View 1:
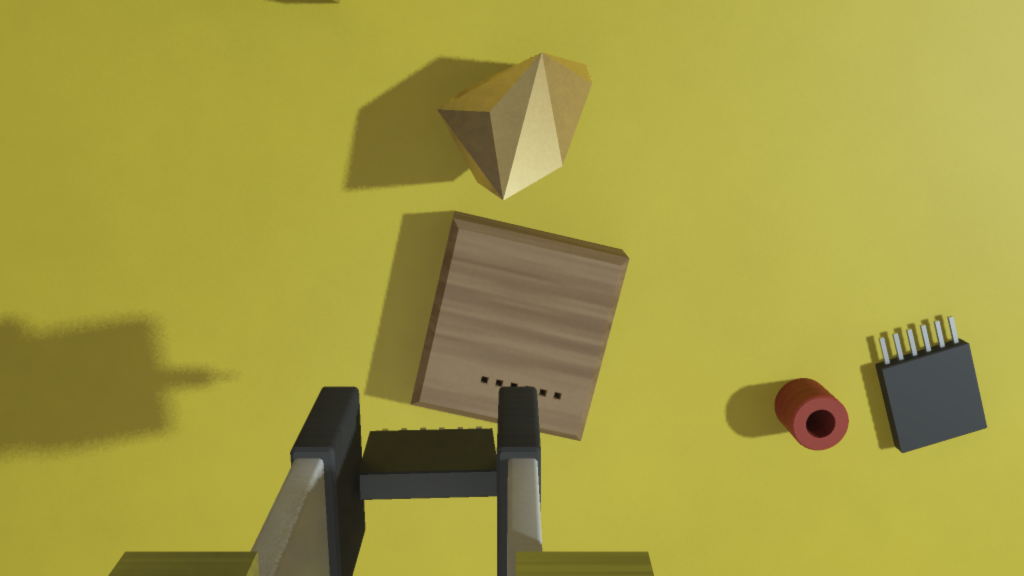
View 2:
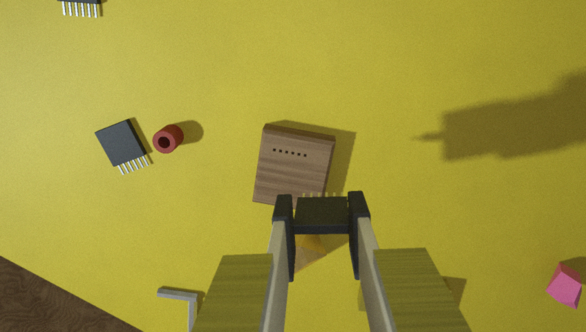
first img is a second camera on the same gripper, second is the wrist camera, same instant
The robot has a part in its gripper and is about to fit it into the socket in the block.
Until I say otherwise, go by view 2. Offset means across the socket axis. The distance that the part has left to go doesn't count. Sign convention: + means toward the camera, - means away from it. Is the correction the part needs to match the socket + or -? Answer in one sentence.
The correction is +.

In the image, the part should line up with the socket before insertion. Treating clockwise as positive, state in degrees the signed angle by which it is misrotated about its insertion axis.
-13°

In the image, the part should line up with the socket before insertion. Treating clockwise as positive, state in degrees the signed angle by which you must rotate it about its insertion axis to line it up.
+13°

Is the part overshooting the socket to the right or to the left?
right

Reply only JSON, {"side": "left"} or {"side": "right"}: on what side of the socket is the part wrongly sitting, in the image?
{"side": "right"}

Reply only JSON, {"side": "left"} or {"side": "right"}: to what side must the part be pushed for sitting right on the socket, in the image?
{"side": "left"}

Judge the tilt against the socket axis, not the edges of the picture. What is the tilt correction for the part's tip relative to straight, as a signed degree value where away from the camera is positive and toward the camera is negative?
+4°
